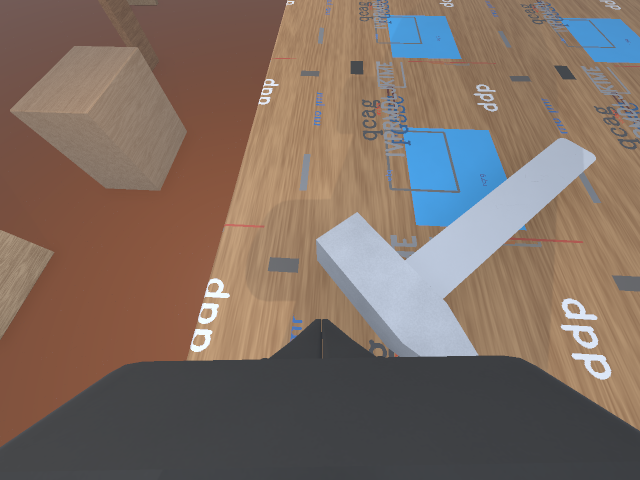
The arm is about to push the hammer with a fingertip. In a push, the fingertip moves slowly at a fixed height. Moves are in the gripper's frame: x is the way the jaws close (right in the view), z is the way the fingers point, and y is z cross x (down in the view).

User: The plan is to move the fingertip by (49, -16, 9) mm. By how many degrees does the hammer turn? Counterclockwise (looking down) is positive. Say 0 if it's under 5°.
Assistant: 0
